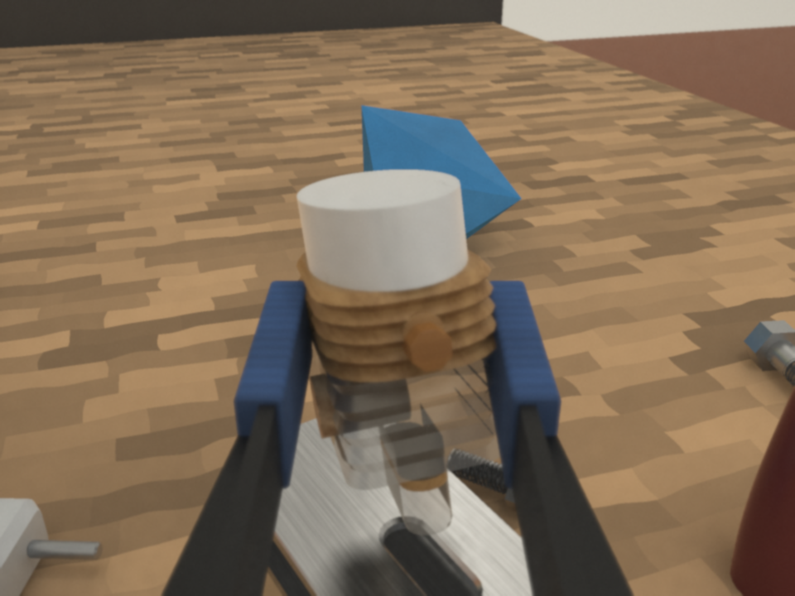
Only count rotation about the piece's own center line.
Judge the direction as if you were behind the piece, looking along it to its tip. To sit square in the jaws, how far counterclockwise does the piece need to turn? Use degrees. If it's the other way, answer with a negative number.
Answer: -13

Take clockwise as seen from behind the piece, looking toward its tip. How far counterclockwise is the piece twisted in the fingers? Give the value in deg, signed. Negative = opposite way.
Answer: 13

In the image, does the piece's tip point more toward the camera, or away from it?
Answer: Away

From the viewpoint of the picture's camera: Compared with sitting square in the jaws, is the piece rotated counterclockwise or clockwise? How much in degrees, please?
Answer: Counterclockwise, 13 degrees
